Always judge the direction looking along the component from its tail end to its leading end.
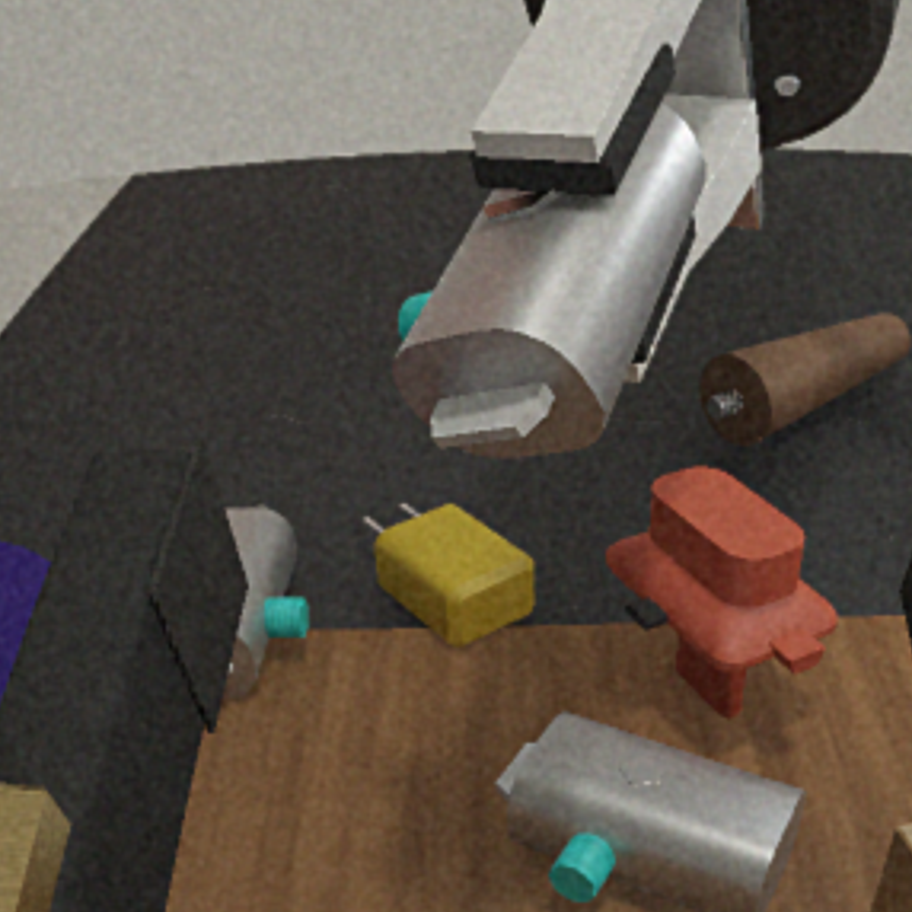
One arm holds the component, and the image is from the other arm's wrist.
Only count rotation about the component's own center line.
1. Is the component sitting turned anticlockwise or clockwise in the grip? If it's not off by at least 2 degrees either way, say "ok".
clockwise
